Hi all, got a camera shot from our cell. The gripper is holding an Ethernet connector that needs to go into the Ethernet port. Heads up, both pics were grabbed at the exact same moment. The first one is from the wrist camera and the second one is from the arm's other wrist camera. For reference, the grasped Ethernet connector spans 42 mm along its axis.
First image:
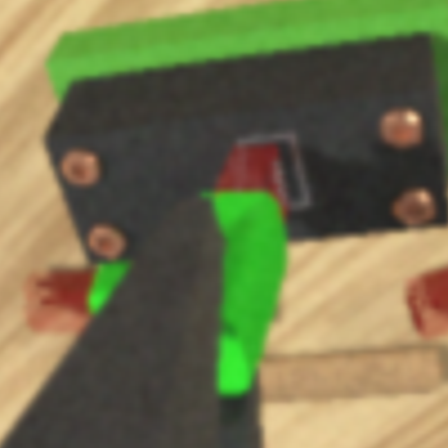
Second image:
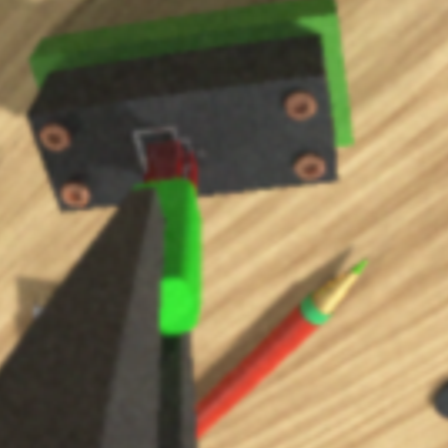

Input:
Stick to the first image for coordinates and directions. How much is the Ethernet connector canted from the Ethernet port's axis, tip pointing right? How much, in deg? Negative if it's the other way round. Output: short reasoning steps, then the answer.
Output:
Tip at (261, 175)
20 mm back along its center line: (235, 252)
If it were straight, that would be at (247, 255)
The difference has a component of 12.6 px left
At about 7.03 px/mm, that's 12.6 / 7.03 = 1.8 mm
Its back end leans asin(1.8 / 20) = 5° that way, so its tip points right
So: 5

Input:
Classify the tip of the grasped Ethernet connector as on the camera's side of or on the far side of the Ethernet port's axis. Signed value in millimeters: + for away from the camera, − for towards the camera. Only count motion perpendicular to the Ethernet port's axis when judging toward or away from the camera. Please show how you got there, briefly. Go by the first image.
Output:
The first image: tip at (261, 175), Ethernet port at (274, 173)
The second image: tip at (169, 163), Ethernet port at (161, 156)
Let g be the gap along the axis, d the offset away from the first image's camera, and s the offset to the right in the first image
s ≈ -1.9 mm
In the first image it looks 0.7 mm out along the axis: 0.57 g + 0.82 d + 0.01 s = 0.7
In the second image it looks 1.0 mm out along the axis: 0.57 g - 0.82 d + 0.06 s = 1.0
Solving: g = 1.6 mm, d = -0.2 mm
So: -0.2

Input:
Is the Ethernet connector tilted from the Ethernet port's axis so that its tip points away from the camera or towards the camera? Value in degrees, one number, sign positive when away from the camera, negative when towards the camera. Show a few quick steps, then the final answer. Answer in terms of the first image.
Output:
If it were straight, the Ethernet connector would be seen about 35° from end-on
It's seen about 35° from end-on
Its back end leans 35 - 35 = 0°
So: 0

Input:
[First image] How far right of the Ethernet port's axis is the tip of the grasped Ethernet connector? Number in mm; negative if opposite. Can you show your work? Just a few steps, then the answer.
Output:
Tip at (261, 175), Ethernet port at (274, 173)
Gap along the axis ≈ 1.6 mm
Pushed straight in, it lands at (263, 170)
Its miss has a component of 11.8 px left
Scale that way ≈ 6.34 px/mm
Offset = 11.8 / 6.34 = 1.9 mm
So: -1.9

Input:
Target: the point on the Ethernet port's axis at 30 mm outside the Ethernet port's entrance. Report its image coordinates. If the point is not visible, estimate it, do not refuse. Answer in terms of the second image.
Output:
(139, 248)

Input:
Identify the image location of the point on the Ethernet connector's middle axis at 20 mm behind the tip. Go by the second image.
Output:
(165, 225)

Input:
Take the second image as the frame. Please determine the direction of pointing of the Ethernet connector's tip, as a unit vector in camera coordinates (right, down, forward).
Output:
[-0.07, -0.59, 0.80]

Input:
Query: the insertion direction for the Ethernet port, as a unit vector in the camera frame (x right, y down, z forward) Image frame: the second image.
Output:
[0.02, -0.57, 0.82]

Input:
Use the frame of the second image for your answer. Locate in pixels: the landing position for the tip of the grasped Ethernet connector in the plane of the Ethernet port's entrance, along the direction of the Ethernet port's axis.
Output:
(170, 159)
